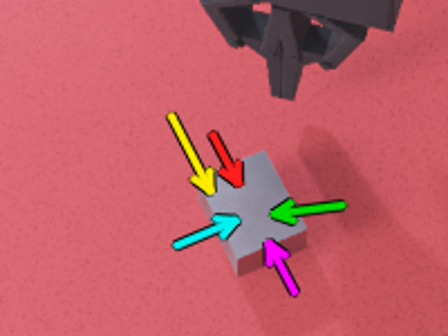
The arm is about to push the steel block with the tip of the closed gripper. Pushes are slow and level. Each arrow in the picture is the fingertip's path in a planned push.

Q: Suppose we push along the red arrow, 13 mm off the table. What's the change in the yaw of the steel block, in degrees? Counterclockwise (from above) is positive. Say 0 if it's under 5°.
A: 0
